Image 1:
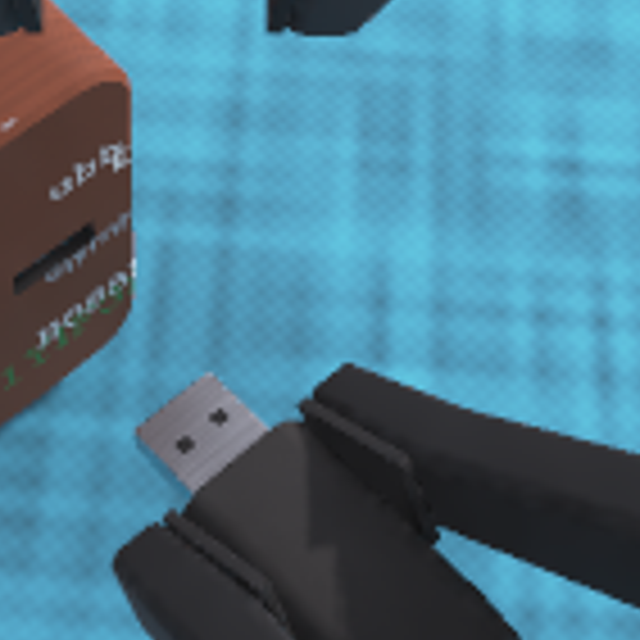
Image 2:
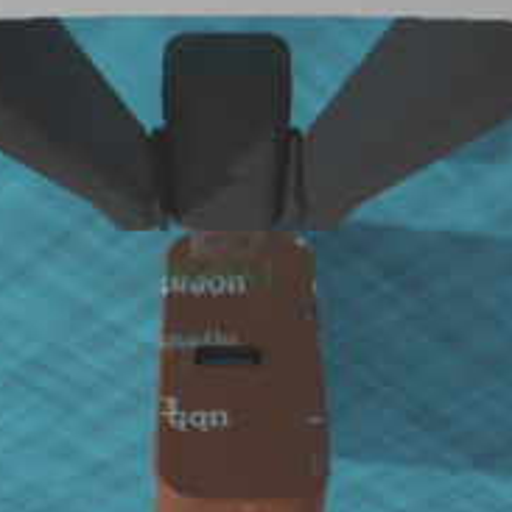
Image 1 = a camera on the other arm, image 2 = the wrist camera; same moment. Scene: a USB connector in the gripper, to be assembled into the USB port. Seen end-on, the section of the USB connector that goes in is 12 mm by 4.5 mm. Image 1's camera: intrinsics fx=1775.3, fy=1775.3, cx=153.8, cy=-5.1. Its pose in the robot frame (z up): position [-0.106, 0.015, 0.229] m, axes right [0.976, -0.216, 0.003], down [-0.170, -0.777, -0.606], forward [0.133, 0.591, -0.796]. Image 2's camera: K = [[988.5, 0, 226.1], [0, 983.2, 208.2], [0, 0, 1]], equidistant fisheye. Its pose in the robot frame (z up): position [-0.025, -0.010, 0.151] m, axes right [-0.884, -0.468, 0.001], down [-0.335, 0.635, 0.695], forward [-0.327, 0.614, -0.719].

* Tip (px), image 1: (172, 408)
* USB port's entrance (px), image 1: (54, 258)
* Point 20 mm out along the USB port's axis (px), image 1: (161, 374)
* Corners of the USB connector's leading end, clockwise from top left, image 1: (131, 430), (208, 369), (211, 388), (135, 449)
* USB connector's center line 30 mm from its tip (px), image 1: (349, 586)
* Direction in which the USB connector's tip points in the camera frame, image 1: [-0.64, -0.52, 0.57]
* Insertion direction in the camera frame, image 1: [-0.65, -0.61, 0.46]
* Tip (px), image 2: (226, 249)
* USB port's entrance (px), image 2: (228, 355)
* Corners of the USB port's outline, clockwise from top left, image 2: (195, 345), (261, 345), (261, 366), (194, 366)
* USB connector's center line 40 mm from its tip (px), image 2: (226, 89)
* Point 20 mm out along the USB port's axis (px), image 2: (228, 285)
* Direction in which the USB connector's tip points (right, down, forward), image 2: [0.00, 0.62, 0.79]
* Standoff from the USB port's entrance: 21.7 mm
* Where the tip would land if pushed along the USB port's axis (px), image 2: (226, 326)
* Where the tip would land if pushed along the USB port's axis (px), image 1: (58, 284)
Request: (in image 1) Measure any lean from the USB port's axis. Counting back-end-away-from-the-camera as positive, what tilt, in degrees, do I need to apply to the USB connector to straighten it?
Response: 8 degrees
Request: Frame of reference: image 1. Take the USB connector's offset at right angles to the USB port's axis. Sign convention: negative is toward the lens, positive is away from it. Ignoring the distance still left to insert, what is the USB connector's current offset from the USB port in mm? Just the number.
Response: 6.9
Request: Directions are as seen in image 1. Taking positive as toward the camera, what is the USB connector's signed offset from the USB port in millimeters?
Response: -6.9 mm
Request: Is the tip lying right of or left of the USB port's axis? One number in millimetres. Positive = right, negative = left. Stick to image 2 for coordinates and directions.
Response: -0.3
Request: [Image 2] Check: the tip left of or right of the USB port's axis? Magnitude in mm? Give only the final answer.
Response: Left, 0.3 mm
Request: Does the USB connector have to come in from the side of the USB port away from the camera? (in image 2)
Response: Yes
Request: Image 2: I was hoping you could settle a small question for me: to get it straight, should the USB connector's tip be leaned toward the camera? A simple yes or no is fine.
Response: Yes
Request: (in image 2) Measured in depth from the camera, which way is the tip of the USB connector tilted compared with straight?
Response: Away from the camera
